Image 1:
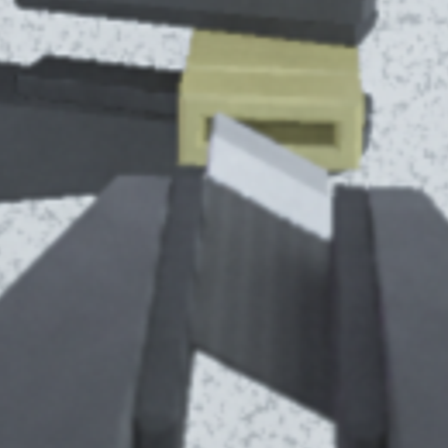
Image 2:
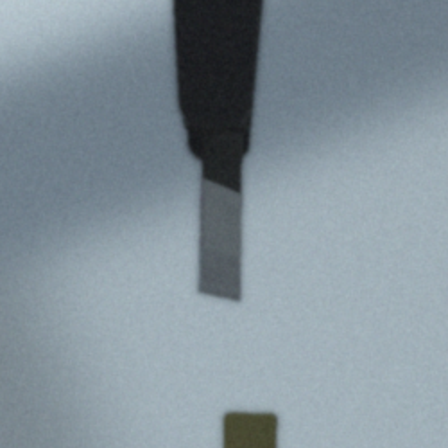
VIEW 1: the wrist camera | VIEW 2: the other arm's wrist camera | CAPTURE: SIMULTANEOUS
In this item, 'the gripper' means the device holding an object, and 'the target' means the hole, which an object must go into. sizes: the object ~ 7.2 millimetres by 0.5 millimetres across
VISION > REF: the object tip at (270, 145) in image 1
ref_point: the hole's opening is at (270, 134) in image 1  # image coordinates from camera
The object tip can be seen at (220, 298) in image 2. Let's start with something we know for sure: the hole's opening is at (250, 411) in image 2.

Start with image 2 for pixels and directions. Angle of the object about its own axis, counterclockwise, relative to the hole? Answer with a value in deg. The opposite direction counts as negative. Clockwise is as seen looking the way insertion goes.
-28
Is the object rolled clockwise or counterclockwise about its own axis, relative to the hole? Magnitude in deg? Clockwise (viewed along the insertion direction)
clockwise, 28 degrees
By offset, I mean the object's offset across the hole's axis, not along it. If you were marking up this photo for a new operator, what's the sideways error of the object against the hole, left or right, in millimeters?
Left, 2.9 mm
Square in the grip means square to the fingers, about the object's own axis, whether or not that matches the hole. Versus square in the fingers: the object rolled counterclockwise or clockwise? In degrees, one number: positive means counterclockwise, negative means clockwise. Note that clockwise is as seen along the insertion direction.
-28
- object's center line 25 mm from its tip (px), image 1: (262, 337)
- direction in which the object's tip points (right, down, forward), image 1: [0.03, -0.24, 0.97]
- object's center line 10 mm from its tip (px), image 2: (222, 187)
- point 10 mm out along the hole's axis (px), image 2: (252, 300)
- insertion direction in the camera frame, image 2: [-0.02, 1.00, -0.03]
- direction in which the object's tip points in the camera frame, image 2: [-0.02, 1.00, -0.03]
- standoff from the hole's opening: 10.2 mm
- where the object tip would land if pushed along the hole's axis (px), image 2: (217, 411)
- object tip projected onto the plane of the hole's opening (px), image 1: (272, 89)
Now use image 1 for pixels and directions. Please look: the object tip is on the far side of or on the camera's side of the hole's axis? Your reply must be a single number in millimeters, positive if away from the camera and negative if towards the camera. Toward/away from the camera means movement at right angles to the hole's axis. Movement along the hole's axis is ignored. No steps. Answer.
-2.9
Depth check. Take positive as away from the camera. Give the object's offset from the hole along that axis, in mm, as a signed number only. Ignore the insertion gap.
-2.9
